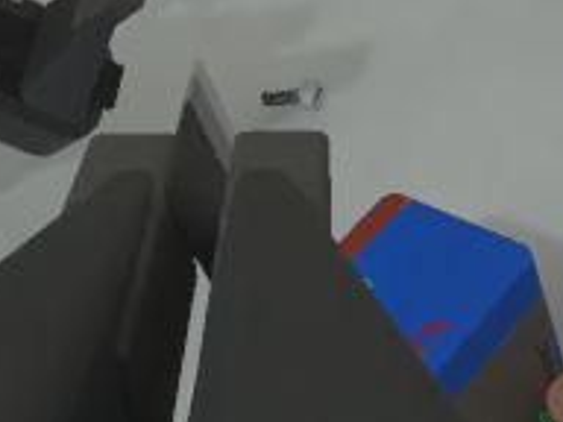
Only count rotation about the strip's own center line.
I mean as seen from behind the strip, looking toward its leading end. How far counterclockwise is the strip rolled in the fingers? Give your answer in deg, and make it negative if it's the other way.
20
